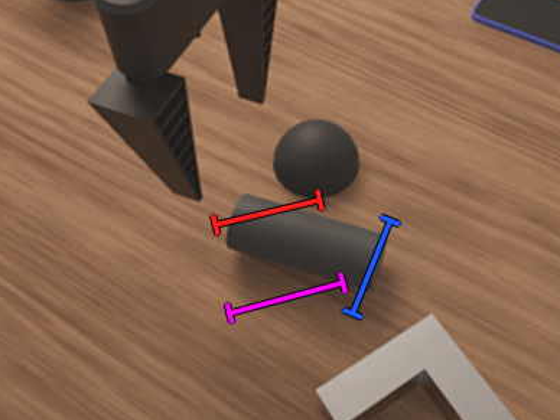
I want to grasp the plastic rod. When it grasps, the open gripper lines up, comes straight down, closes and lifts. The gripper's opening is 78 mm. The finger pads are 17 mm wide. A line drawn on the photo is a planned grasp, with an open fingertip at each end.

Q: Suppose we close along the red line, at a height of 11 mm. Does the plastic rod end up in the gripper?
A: No
